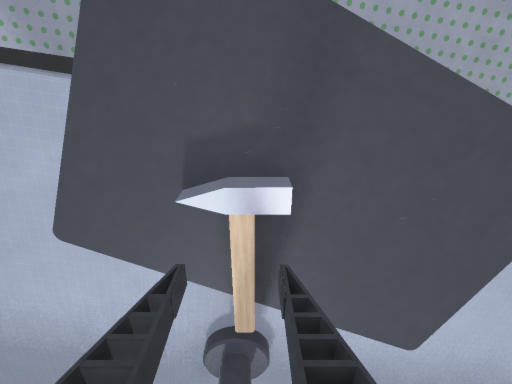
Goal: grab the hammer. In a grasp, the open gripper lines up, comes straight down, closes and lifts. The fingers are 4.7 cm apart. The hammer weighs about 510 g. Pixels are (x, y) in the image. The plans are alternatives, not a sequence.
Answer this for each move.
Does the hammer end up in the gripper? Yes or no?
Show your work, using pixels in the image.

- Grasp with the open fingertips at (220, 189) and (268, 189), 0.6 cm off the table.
Way in: a finger hits the hammer at (217, 204).
Answer: No

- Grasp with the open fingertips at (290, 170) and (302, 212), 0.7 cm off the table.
Way in: clear.
The fingers overlap it by 2.0 cm from their tips.
They meet a corner or a slope.
That's too steep for friction to hold.
Answer: No

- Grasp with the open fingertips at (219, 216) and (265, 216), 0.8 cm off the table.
Way in: clear.
The fingers overlap it by 1.2 cm from their tips.
Width at the pads: 2.3 cm
Once gripped, the pads press on it head-on.
Weight: about 510 g
Center of mass: (245, 204), 1.7 cm horizontally from the middle of where it's gripped
The pads can hold that.
Answer: Yes
